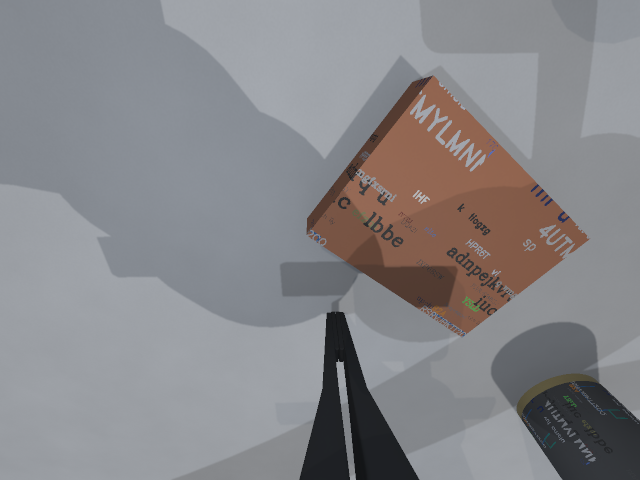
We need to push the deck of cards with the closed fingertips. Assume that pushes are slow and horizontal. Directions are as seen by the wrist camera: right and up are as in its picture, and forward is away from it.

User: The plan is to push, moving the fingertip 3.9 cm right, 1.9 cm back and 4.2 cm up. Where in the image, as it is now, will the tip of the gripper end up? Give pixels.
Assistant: (426, 232)

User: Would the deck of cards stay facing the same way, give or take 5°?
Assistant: Yes

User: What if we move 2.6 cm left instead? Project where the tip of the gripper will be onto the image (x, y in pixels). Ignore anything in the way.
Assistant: (283, 317)
